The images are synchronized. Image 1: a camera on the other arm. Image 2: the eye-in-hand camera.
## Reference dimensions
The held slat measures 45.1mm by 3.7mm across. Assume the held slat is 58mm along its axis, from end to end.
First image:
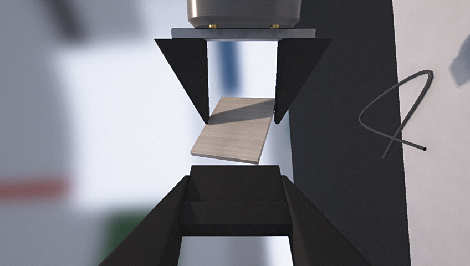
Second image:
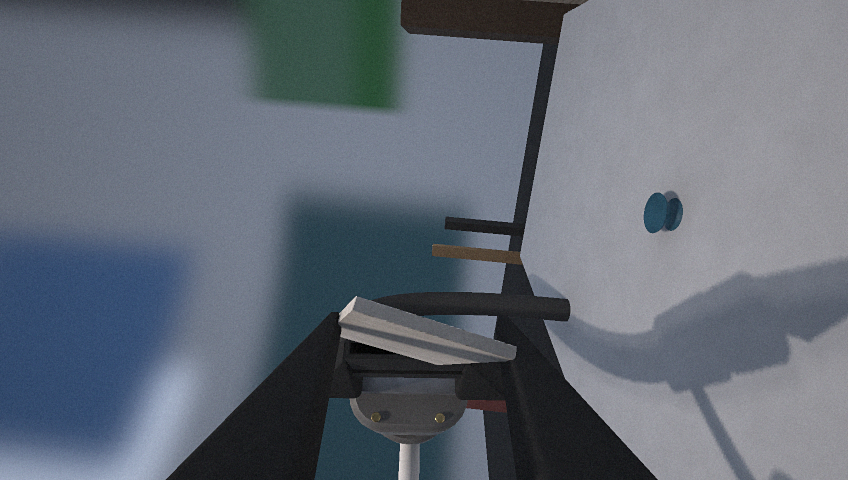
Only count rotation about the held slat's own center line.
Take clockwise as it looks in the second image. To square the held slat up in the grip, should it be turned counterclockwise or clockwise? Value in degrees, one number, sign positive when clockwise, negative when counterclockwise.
-13
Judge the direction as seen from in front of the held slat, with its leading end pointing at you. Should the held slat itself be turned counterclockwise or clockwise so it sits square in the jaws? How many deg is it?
13° clockwise
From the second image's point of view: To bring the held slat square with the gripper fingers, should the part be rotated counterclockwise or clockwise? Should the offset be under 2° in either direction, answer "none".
Counterclockwise
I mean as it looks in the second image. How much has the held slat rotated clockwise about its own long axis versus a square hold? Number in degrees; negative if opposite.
13
